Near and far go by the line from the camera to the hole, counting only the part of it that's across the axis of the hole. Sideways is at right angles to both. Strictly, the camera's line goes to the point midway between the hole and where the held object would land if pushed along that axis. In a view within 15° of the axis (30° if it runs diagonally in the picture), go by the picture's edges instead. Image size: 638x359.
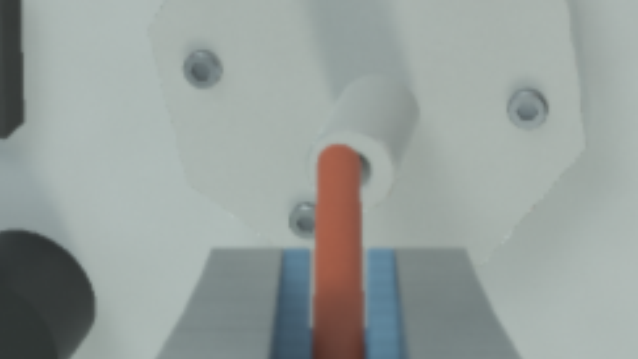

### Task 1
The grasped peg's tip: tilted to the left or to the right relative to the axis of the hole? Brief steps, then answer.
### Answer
Tip at [338, 162]
20 mm back along its center line: [338, 283]
If it were straight, that would be at [286, 261]
The difference has a component of 56.8 px to the right
At about 12.04 px/mm, that's 56.8 / 12.04 = 4.7 mm
Its back end leans asin(4.7 / 20) = 14° that way, so its tip points to the left
=> left

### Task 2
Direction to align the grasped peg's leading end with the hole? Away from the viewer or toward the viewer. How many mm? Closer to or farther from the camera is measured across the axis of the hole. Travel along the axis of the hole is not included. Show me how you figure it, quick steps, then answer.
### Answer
Tip at [338, 162], hole at [350, 171]
Gap along the axis ≈ 9.7 mm
Pushed straight in, it lands at [358, 124]
Its miss has a component of 45.9 px toward the viewer
Scale that way ≈ 8.48 px/mm
Offset = 45.9 / 8.48 = 5.4 mm
=> 5.4 mm away
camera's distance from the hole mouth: 12.9 cm
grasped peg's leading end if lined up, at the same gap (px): [330, 212]
